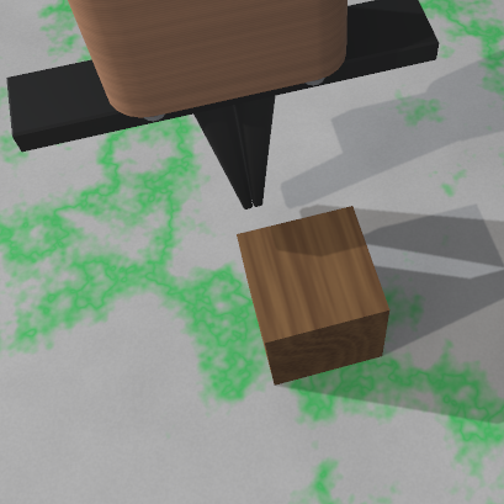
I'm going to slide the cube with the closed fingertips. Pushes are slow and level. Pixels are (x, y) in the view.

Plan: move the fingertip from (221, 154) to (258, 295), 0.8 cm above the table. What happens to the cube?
It slides, and turns counterclockwise by about 20° (seen from above).
